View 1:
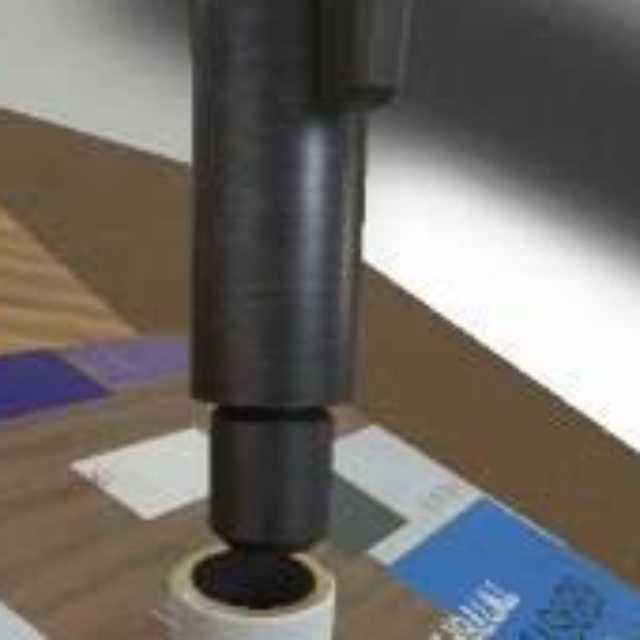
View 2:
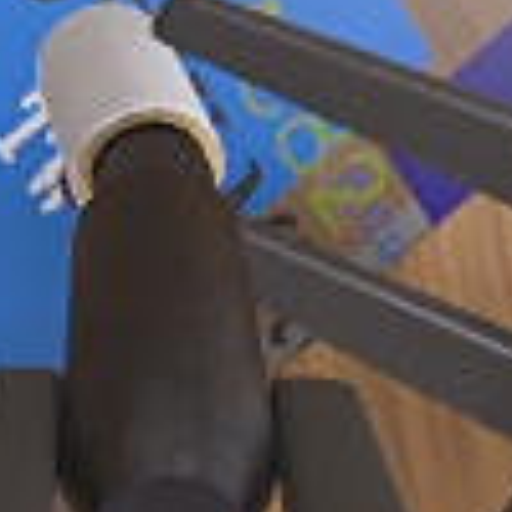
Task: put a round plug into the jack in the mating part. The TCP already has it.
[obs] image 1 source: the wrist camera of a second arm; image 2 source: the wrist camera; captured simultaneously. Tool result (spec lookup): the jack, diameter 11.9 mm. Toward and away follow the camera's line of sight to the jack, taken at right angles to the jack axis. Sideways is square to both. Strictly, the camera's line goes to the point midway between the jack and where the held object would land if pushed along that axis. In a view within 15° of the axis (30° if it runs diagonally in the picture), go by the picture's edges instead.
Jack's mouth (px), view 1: (253, 578)
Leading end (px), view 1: (268, 545)
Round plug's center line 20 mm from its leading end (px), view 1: (274, 330)
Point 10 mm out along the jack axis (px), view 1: (258, 481)
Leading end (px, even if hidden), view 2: (155, 176)
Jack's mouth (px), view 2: (148, 173)
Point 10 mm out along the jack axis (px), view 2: (170, 228)
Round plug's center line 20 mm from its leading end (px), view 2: (159, 279)
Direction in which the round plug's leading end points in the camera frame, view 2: [0.04, -0.36, 0.93]
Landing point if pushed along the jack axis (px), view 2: (148, 160)
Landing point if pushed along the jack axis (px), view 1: (267, 574)
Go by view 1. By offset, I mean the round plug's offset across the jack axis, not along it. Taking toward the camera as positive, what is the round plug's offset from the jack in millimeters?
-0.9 mm
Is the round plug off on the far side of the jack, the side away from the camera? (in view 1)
Yes
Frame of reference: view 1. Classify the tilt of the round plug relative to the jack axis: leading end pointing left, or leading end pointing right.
Right
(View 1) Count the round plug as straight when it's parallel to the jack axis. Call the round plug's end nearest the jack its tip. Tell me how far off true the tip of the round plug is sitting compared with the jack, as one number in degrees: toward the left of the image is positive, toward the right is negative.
-2°
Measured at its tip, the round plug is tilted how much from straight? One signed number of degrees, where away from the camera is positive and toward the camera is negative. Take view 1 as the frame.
-12°
